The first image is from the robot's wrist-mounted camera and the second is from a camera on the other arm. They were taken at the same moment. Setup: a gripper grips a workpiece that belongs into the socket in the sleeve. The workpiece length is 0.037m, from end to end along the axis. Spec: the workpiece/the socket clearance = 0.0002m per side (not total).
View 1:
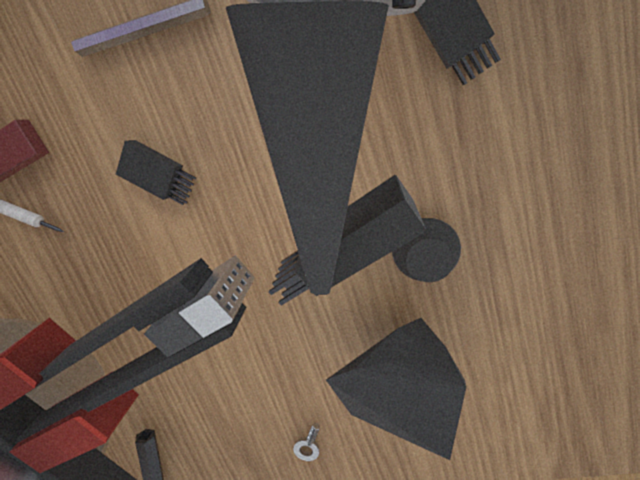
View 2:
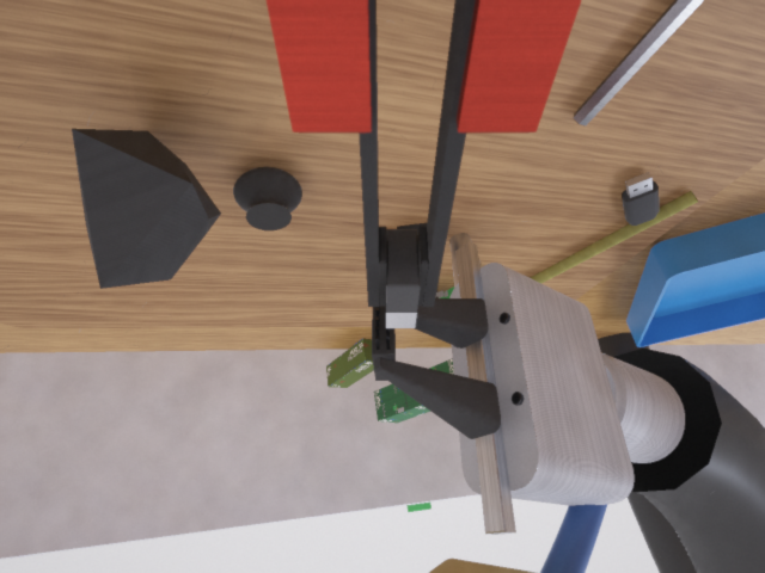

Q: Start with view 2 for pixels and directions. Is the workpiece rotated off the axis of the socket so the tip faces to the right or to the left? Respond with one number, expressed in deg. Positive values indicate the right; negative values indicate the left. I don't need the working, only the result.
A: -2

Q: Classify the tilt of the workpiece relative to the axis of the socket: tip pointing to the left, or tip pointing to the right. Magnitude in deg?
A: Left, 2 degrees

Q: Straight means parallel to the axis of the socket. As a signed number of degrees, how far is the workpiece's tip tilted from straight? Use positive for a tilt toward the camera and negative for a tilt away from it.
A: +2°

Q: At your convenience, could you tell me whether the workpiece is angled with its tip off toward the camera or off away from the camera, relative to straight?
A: Toward

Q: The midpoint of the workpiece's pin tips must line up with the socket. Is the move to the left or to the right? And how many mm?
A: Right, 5.5 mm

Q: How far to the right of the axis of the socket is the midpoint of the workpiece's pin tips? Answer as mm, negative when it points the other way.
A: -5.5

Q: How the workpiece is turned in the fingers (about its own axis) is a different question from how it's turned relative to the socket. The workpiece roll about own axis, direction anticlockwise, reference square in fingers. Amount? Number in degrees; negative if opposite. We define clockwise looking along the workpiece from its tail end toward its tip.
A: 0
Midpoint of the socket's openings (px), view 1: [234, 285]
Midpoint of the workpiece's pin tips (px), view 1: [281, 281]
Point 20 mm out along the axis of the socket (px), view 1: [295, 248]
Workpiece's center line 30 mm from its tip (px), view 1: [382, 216]
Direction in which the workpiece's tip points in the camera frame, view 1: [-0.79, 0.52, 0.33]
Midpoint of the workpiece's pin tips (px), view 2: [382, 318]
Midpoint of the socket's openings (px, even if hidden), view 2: [399, 301]
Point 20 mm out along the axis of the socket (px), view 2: [398, 330]
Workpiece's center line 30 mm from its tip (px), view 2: [385, 352]
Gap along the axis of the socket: 11.1 mm
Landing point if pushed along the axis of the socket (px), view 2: [382, 301]
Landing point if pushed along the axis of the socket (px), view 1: [248, 300]
